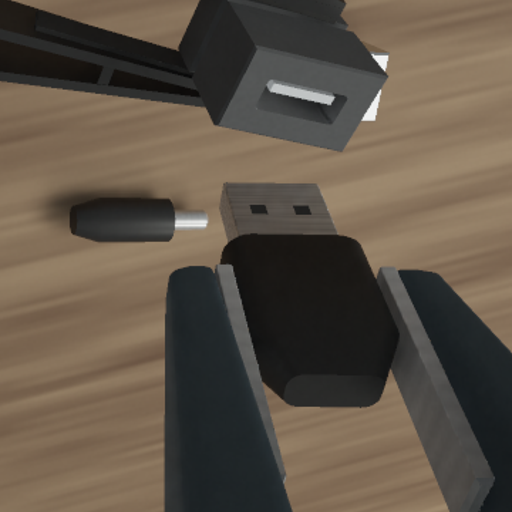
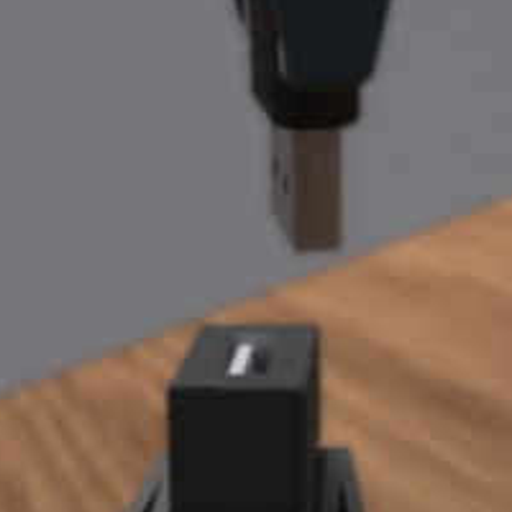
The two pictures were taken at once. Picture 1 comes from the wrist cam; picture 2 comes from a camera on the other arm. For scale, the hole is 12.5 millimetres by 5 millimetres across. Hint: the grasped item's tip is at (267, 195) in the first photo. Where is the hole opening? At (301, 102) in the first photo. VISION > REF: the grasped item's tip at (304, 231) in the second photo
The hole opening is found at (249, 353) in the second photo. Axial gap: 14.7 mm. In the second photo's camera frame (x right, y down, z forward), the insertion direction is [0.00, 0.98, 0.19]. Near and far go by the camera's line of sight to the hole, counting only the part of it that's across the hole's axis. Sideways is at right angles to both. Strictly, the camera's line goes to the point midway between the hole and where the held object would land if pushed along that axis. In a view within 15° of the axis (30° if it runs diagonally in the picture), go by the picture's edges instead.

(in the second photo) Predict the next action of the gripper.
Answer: Swing the grasped item's tail end 6.4° to the far side, pivoting on its leading end. Roll it 16.5° clockwise, as seen from its tail end. Move the grasped item 5.7 mm left and 7.9 mm to the far side. Then guide it straight in.
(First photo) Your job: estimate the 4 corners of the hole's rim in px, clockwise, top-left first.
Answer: (269, 78), (349, 96), (332, 125), (254, 108)
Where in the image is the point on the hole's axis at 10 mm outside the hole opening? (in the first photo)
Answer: (327, 144)
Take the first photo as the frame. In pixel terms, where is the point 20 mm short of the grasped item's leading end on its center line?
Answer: (305, 306)
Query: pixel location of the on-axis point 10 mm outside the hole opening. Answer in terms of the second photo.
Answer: (247, 259)
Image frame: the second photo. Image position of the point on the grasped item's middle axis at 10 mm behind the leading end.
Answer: (303, 129)
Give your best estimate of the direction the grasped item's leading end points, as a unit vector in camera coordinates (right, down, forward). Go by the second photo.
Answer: [-0.01, 0.95, 0.30]
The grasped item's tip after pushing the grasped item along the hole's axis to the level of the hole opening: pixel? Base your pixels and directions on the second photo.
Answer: (306, 377)
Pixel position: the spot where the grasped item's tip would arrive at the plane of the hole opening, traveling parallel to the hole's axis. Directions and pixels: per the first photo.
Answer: (235, 130)
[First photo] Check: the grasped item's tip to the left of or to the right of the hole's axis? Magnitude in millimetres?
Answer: 9.7 mm left
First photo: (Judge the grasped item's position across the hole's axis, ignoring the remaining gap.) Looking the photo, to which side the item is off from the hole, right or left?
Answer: Left
